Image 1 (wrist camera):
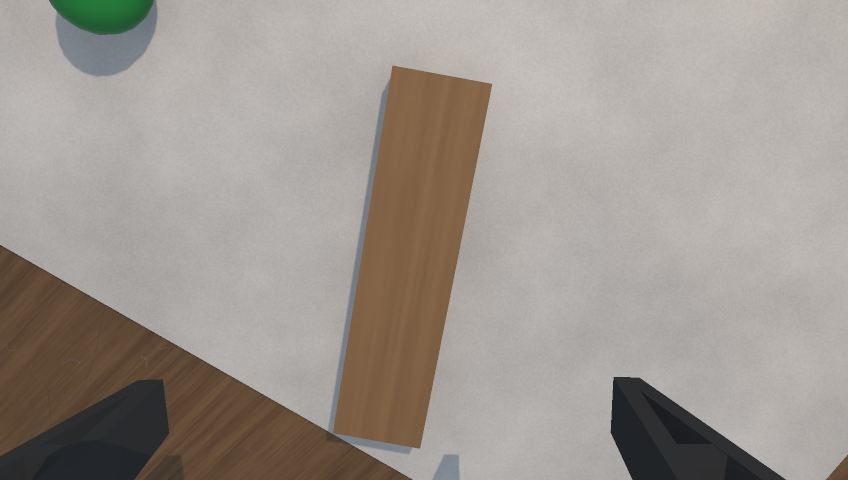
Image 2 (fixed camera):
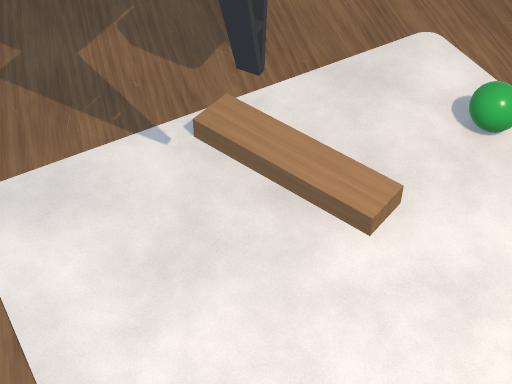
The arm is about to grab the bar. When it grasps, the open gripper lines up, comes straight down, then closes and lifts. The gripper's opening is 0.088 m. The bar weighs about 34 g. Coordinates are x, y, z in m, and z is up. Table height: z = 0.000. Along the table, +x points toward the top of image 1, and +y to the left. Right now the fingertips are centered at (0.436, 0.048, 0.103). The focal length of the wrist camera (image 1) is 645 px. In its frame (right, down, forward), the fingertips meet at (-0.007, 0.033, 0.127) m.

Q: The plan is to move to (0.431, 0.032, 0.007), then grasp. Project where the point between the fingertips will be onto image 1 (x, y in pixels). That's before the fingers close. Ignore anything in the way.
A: (457, 287)

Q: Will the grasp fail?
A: No
